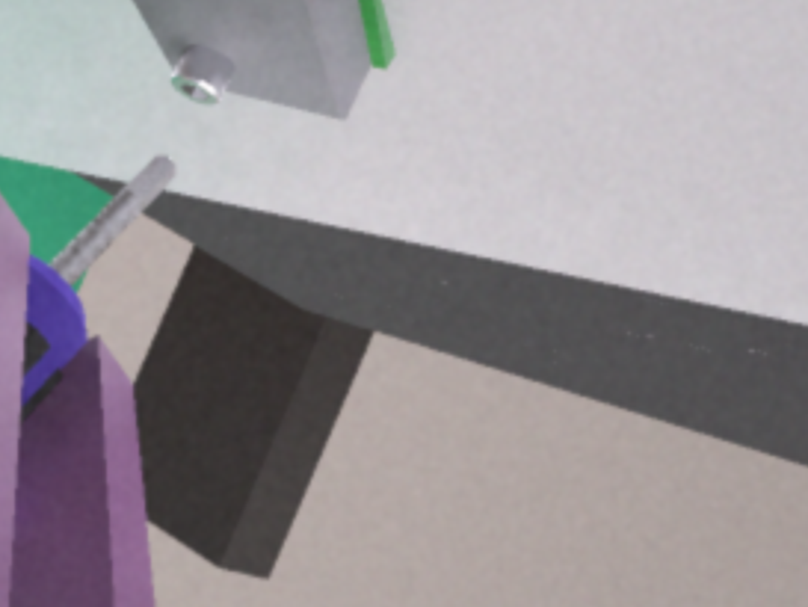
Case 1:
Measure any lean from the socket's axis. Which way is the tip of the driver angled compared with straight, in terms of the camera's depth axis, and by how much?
Away from the camera, 15°

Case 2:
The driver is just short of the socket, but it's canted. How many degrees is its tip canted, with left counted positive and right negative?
-16°

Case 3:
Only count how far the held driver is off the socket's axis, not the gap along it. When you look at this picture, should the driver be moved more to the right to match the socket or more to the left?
left

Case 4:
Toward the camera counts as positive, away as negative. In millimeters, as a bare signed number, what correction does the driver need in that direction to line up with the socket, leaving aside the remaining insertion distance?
-10

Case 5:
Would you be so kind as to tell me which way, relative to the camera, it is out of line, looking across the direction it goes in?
Toward the camera

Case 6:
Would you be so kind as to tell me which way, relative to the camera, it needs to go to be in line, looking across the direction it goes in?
Away from the camera
